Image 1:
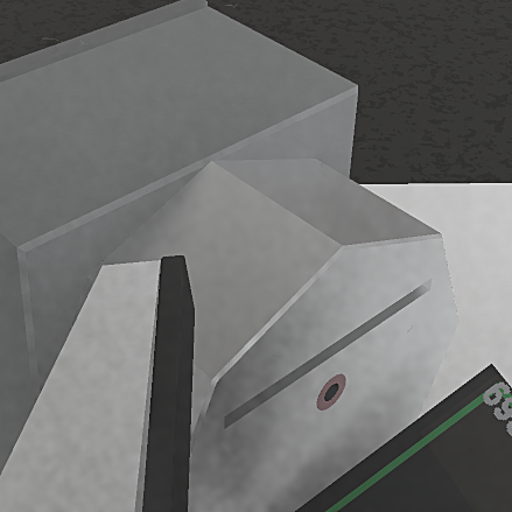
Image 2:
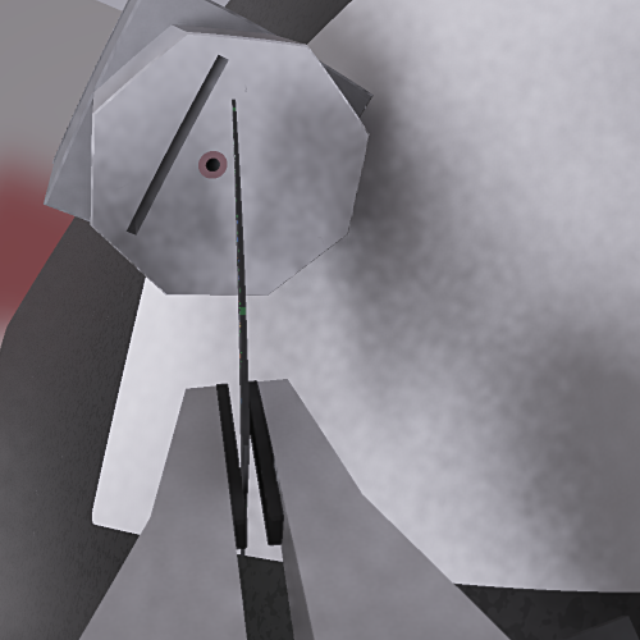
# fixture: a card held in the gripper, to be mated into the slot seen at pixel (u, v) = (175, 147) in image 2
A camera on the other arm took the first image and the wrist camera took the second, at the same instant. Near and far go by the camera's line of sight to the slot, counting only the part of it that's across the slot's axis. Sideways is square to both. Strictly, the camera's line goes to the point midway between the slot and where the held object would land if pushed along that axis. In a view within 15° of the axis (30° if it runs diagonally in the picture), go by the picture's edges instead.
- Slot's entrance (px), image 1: (336, 347)
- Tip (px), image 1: (377, 449)
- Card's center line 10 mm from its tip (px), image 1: (403, 489)
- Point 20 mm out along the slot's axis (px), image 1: (418, 407)
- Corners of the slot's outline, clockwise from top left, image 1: (224, 416), (432, 277), (430, 289), (224, 429)
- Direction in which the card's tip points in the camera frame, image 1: [-0.39, -0.54, 0.74]
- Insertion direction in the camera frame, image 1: [-0.69, -0.44, 0.57]
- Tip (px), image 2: (236, 189)
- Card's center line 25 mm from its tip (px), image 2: (239, 256)
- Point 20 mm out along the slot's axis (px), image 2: (184, 169)
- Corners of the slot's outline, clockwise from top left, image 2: (218, 54), (229, 59), (136, 235), (126, 231)
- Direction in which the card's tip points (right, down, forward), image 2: [0.04, -0.81, 0.58]
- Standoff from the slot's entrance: 13.2 mm
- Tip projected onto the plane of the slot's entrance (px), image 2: (226, 173)
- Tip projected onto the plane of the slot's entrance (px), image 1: (327, 410)

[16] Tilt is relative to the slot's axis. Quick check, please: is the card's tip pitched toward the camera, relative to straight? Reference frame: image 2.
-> Yes

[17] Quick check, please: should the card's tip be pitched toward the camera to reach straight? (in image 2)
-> No

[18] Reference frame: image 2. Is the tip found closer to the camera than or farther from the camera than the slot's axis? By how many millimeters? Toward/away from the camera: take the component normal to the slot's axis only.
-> 13.9 mm farther

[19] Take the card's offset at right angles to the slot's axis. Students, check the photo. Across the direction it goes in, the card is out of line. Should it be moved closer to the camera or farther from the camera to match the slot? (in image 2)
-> Closer

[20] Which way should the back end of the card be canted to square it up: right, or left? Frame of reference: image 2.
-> It should be canted right.

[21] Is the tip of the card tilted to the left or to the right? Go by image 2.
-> The tip is tilted to the right.

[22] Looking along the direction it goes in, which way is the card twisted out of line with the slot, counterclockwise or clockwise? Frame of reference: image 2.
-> It's twisted 33° counterclockwise out of line.

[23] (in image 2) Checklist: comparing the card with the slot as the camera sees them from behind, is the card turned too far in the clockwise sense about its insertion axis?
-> No
